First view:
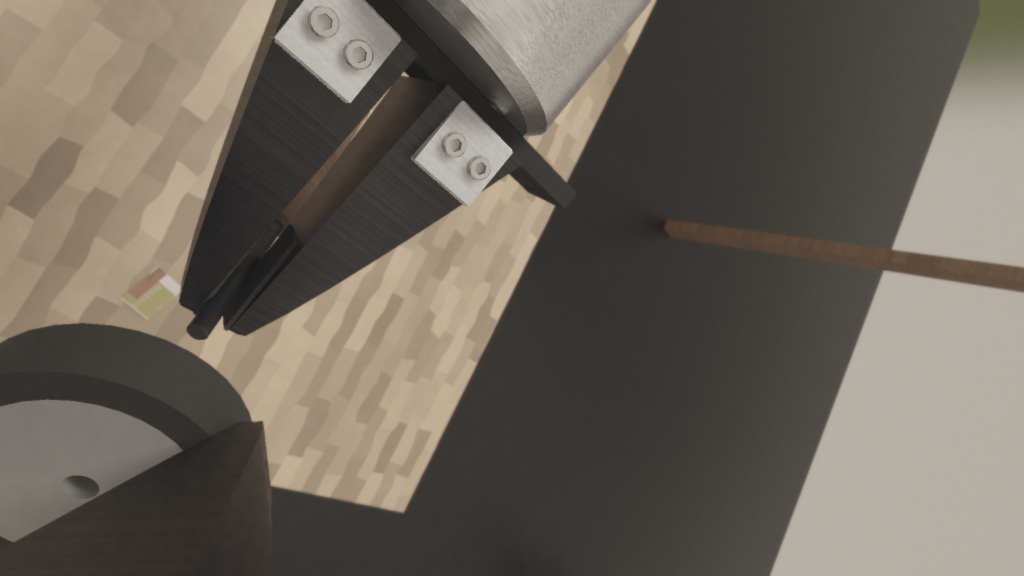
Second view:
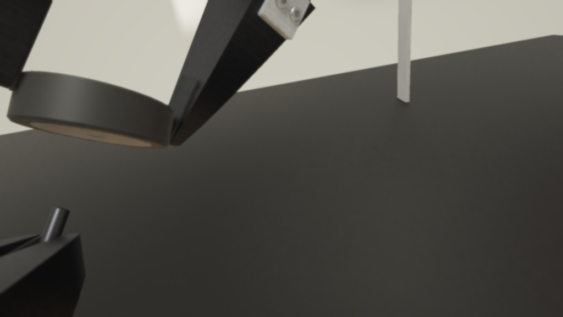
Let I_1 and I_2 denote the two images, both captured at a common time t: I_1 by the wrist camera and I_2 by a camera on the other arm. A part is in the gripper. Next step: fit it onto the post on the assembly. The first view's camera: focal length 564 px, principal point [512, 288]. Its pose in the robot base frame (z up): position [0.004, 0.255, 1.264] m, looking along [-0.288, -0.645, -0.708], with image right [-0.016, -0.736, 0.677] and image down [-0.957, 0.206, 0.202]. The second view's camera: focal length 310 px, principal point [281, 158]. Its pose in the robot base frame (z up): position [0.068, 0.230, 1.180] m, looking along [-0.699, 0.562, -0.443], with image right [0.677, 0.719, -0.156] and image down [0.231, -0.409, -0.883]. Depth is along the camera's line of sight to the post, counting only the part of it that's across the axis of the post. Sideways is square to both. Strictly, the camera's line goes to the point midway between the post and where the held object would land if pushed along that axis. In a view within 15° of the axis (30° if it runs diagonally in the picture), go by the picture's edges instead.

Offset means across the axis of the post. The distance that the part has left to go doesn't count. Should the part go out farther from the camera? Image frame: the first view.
No

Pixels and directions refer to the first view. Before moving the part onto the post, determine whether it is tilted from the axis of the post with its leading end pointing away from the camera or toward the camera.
Away

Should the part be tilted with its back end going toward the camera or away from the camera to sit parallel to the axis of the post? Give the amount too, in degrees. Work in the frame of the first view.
Away, 12°

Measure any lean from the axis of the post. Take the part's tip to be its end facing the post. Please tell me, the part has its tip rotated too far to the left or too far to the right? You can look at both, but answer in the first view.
Too far to the left.

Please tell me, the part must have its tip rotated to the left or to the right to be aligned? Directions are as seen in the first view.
To the right.
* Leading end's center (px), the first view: [119, 429]
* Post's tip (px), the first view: [196, 333]
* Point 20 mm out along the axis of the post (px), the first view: [144, 405]
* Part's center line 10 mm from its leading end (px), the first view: [90, 472]
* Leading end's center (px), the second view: [96, 136]
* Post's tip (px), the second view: [61, 208]
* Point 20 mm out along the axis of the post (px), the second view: [84, 146]
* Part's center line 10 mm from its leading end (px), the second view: [101, 107]
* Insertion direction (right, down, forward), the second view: [-0.14, 0.94, -0.32]
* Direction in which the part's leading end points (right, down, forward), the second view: [-0.13, 0.99, -0.11]
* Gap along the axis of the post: 25 mm
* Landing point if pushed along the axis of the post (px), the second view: [69, 209]
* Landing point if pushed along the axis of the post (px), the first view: [187, 336]

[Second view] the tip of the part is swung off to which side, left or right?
right

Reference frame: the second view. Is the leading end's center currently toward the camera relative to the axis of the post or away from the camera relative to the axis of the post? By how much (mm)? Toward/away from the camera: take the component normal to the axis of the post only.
Away, 1 mm
